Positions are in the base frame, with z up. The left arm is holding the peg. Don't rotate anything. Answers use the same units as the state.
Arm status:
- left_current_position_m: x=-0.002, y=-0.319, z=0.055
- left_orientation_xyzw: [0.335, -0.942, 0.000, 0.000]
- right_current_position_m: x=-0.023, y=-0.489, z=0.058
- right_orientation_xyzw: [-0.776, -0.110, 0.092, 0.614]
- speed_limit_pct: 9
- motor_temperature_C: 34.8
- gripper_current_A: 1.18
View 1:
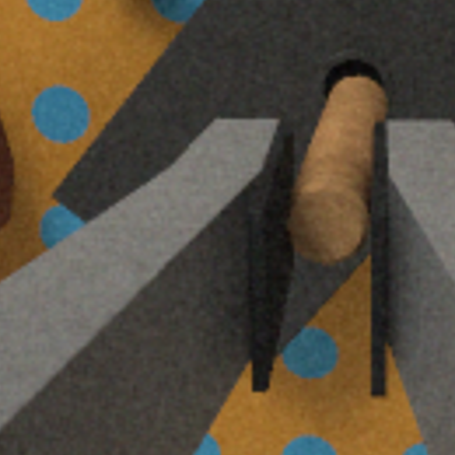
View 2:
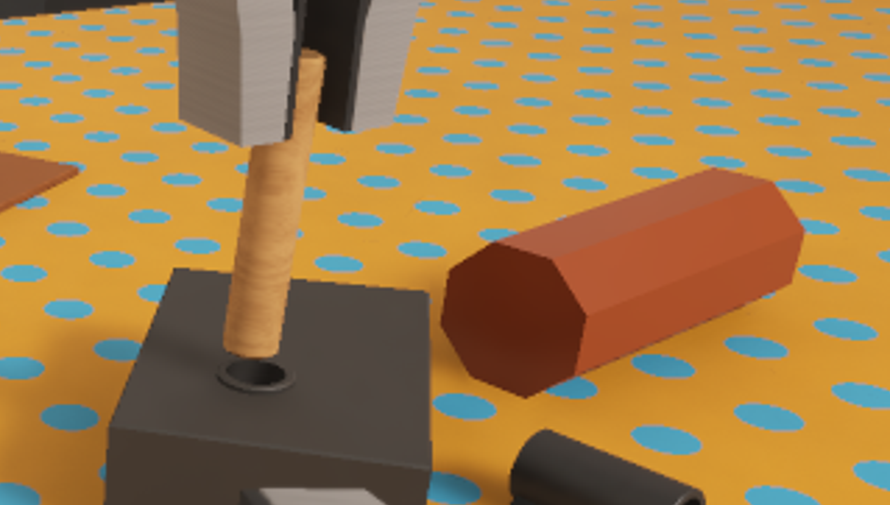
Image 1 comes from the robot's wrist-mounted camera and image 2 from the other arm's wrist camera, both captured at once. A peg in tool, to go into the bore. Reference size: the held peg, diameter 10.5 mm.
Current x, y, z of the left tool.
x=-0.002, y=-0.319, z=0.055

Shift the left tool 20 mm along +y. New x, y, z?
x=-0.002, y=-0.299, z=0.055
